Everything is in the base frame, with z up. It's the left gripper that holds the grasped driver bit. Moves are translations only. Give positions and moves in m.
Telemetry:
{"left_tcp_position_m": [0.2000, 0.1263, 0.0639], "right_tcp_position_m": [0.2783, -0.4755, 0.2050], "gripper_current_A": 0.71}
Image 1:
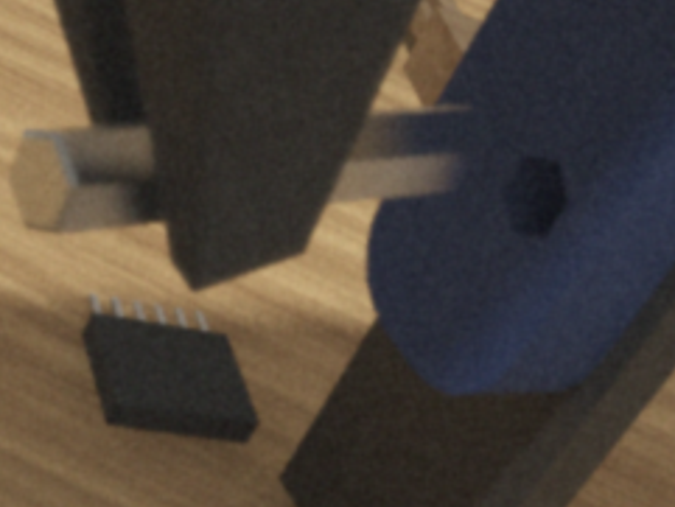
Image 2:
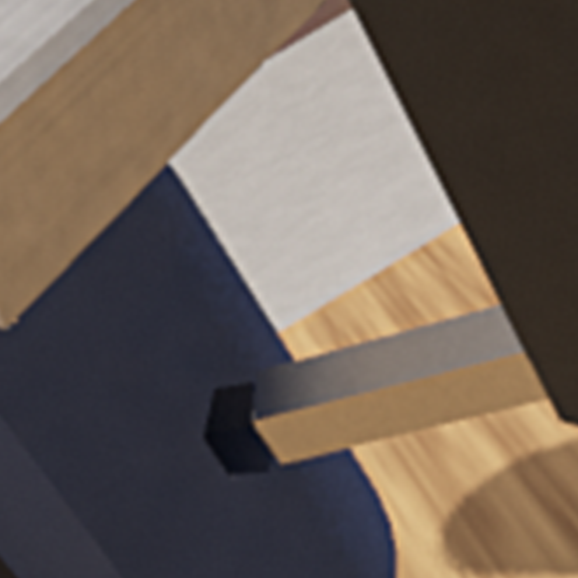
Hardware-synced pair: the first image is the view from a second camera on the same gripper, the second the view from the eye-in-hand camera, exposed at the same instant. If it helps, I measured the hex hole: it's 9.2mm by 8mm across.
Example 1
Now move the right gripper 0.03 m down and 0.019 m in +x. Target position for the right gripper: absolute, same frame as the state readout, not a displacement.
[0.2973, -0.4755, 0.1750]
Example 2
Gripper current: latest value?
0.71 A
